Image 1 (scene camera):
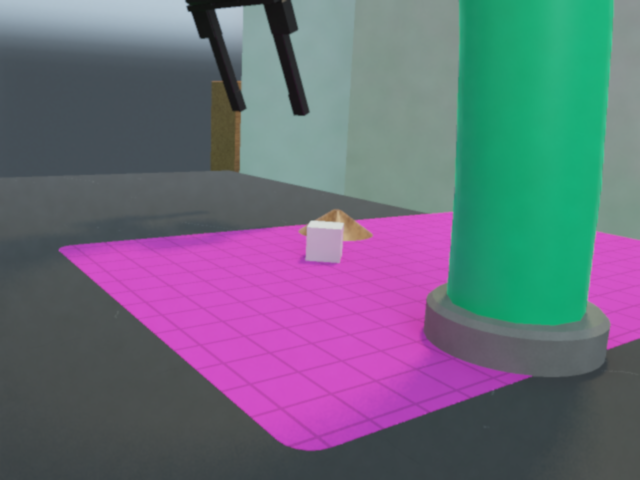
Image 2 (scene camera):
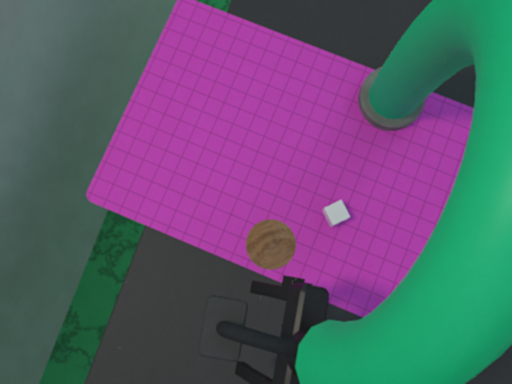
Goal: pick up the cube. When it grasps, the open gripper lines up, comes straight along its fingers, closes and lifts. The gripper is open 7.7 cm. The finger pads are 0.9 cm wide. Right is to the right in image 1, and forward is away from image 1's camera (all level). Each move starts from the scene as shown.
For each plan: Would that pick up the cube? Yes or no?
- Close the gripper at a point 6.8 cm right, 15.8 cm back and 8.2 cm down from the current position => No
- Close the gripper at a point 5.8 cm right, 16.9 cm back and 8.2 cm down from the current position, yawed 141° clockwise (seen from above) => Yes
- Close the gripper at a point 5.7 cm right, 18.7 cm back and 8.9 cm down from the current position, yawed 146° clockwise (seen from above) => Yes
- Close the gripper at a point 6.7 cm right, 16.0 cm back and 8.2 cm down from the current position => No
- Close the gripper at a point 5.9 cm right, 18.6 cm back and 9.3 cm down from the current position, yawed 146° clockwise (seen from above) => Yes
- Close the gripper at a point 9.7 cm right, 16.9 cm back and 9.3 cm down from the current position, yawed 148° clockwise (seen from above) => No
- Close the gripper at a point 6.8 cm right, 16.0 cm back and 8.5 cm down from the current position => No
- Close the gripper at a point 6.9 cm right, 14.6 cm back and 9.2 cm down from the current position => No
